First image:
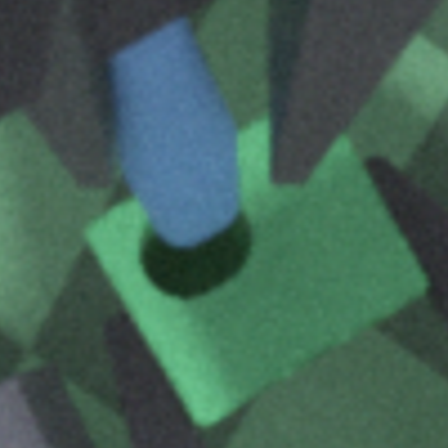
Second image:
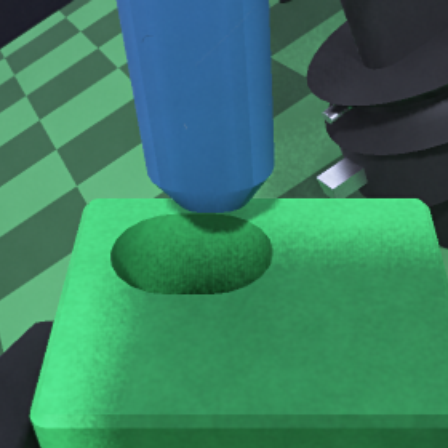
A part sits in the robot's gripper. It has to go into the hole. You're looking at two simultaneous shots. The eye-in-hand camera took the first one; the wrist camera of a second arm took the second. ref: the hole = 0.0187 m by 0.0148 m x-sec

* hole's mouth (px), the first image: x=195, y=245
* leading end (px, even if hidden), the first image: x=195, y=208
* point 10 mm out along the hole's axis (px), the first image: x=195, y=236
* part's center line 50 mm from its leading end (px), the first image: x=179, y=152
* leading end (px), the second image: x=214, y=196
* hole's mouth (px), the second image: x=191, y=251
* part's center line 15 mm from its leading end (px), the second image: x=200, y=67
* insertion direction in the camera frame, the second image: [0.00, 0.67, 0.74]
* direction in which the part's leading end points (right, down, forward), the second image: [0.05, 0.67, 0.74]
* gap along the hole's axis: 5 mm
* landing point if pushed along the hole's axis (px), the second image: x=215, y=229
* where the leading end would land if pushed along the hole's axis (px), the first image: x=195, y=212
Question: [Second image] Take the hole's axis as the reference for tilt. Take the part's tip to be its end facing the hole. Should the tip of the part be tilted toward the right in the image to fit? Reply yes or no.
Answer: no
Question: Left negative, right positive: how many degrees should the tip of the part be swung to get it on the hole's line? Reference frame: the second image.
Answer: -3°
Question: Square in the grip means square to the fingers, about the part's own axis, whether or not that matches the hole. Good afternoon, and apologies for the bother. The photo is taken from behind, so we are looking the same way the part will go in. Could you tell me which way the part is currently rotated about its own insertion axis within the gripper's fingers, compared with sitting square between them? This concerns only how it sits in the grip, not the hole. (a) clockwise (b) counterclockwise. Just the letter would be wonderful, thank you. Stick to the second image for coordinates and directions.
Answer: b
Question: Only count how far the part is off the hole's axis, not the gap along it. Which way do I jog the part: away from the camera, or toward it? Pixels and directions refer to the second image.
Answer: toward
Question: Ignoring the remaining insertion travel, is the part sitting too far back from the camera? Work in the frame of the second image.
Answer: Yes.
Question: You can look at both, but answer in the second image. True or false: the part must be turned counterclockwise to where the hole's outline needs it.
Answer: True
